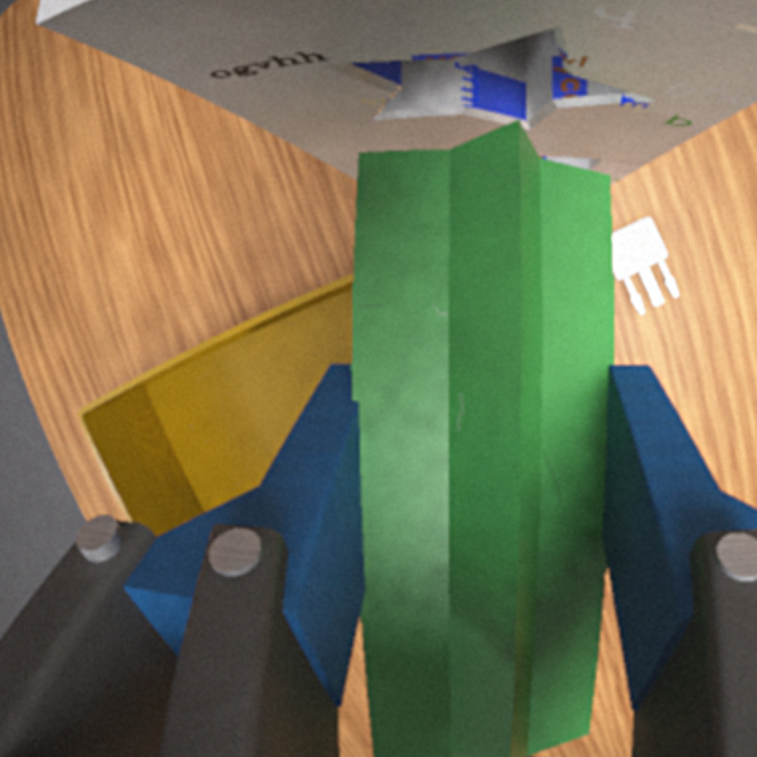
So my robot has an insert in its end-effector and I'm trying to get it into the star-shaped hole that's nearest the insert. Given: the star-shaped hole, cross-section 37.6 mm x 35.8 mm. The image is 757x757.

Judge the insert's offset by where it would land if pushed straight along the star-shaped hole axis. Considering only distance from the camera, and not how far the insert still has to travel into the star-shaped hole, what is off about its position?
It is too far from the camera
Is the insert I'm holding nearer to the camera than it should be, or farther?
It's farther than it should be.
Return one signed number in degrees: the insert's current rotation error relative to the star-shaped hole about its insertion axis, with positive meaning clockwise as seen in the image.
-4
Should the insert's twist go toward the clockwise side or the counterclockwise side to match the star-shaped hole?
clockwise
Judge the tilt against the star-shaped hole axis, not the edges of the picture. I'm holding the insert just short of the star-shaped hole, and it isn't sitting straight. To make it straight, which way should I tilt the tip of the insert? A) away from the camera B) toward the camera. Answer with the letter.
B
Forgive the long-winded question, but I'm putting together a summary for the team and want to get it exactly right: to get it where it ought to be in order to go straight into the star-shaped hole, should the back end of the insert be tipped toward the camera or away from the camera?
Away
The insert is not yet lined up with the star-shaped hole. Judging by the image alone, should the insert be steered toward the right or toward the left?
Toward the right
